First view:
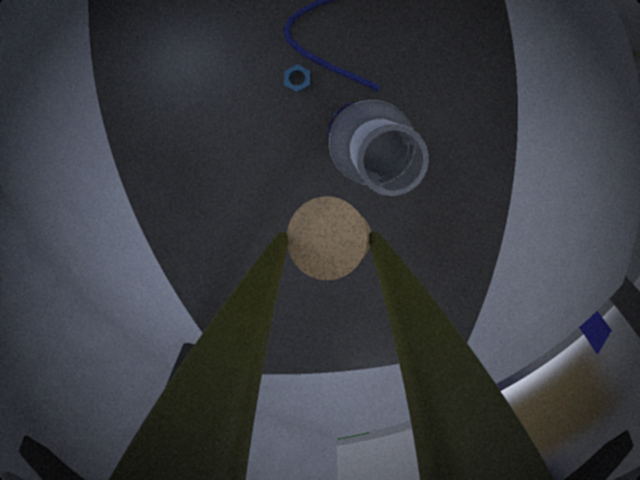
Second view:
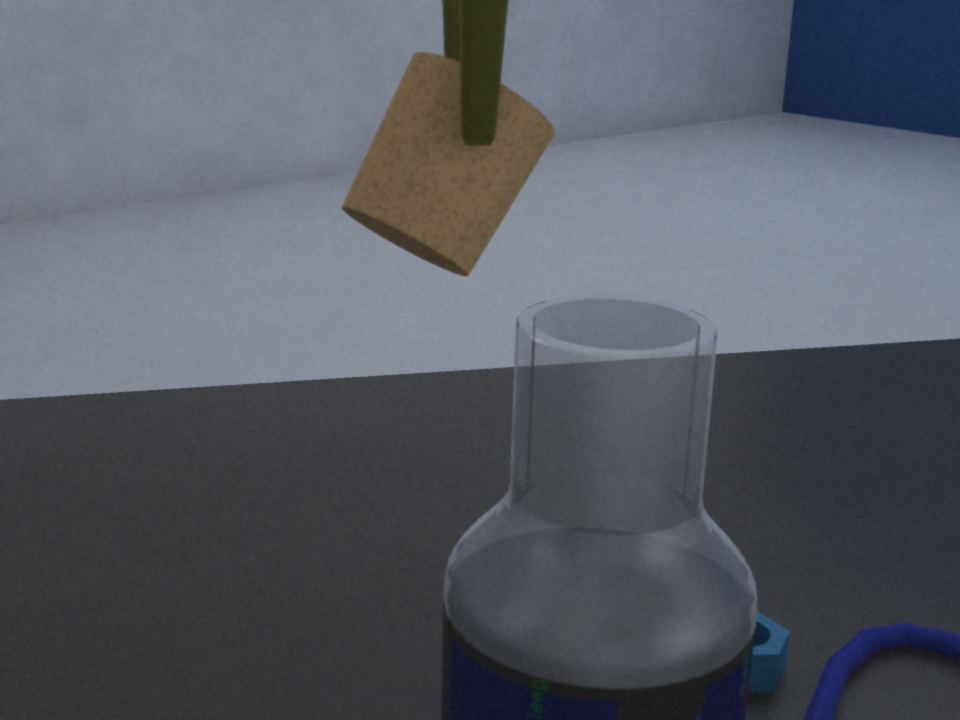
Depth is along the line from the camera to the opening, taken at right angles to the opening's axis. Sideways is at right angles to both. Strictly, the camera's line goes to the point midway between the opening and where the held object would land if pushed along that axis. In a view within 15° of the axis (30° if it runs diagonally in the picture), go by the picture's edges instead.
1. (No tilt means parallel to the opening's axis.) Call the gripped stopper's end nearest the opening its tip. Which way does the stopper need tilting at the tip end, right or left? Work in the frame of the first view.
Left
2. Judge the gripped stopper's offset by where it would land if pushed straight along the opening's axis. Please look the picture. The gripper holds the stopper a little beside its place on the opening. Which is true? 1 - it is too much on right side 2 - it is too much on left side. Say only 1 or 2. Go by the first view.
2
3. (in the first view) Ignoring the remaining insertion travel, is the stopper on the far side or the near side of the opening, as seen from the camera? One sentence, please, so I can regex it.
It is on the far side.
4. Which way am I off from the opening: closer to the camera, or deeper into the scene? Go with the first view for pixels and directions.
Deeper into the scene.
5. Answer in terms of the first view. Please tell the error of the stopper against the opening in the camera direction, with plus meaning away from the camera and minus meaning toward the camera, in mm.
+20.6 mm
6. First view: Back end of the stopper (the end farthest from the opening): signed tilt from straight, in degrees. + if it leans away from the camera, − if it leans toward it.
-34°
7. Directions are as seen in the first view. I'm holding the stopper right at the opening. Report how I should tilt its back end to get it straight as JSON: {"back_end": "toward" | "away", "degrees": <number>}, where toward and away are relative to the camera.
{"back_end": "away", "degrees": 34}
